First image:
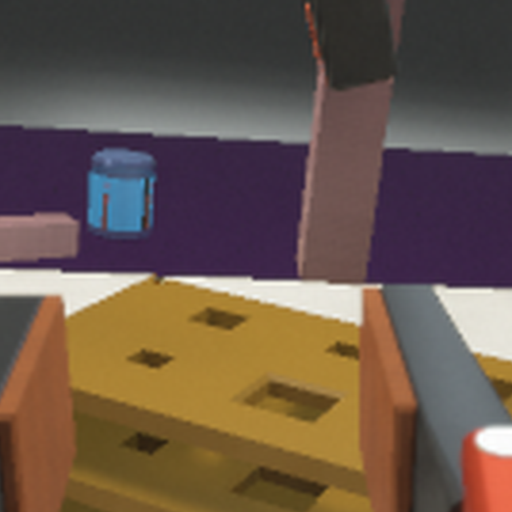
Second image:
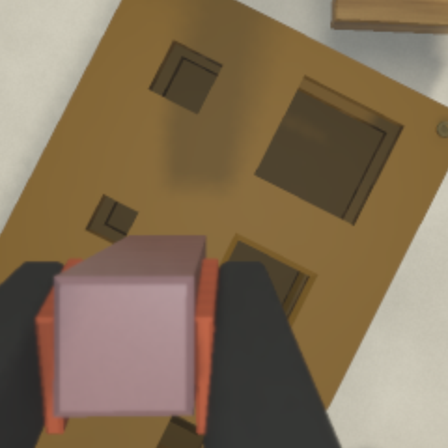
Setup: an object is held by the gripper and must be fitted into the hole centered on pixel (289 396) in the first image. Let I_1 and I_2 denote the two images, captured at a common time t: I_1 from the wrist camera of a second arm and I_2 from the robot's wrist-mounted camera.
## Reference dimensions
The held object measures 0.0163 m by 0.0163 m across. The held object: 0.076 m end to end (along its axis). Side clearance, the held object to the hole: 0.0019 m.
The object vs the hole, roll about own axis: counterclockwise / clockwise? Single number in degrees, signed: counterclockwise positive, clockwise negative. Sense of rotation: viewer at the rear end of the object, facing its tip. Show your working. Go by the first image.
Across its tip, its midline runs from (301, 272) to (357, 276)
Matched to the hole, that would run from (303, 268) to (355, 280)
So it's rolled about 27° counterclockwise
Answer: 27

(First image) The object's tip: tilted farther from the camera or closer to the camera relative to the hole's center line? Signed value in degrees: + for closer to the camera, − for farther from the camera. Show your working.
If it were straight, the object would be seen about 73° from end-on
It's seen about 71° from end-on
Its rear end leans 73 - 71 = 2° closer to the camera, so its tip points farther from the camera
Answer: -2

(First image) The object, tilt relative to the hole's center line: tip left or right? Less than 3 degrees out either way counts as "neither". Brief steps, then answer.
Tip at (329, 274)
30 mm back along its center line: (343, 162)
If it were straight, that would be at (343, 161)
The difference has a component of 0.6 px right
At about 4.0 px/mm, that's 0.6 / 4.0 = 0.2 mm
Its rear end leans asin(0.2 / 30) = 0° that way
Answer: neither

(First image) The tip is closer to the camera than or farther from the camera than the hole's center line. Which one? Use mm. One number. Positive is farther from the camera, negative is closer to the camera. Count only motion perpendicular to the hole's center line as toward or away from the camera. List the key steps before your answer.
Tip at (329, 274), hole at (289, 396)
Gap along the axis ≈ 27.3 mm
Pushed straight in, it lands at (317, 370)
Its miss has a component of 28.9 px farther from the camera
Scale that way ≈ 1.45 px/mm
Offset = 28.9 / 1.45 = 19.9 mm
Answer: 19.9
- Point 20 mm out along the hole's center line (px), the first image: (298, 322)
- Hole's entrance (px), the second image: (256, 294)
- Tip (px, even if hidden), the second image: (168, 272)
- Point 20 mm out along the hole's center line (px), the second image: (256, 307)
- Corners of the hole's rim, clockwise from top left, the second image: (238, 240), (310, 277), (273, 349), (201, 312)
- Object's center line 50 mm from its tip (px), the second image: (145, 311)
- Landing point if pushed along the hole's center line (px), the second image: (179, 260)

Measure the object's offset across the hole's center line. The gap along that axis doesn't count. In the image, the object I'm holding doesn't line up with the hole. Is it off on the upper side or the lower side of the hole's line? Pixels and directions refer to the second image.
upper

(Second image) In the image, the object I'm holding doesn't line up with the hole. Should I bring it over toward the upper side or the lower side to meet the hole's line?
lower
